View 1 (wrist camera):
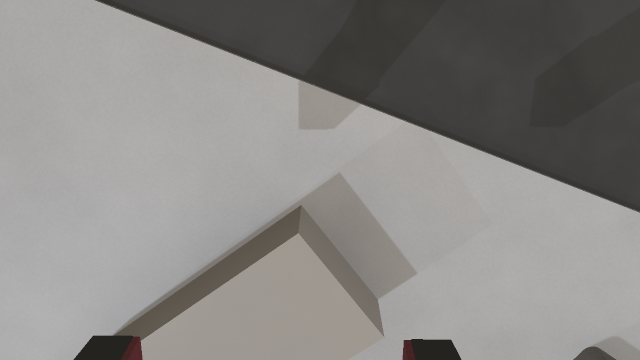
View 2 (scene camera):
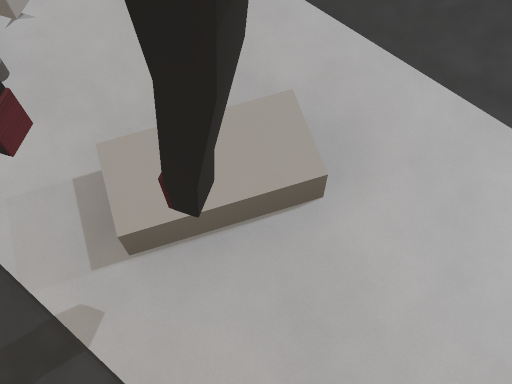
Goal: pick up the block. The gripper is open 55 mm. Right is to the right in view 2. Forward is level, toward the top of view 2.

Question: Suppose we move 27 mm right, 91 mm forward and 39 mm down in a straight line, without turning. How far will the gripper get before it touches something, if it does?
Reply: All the way
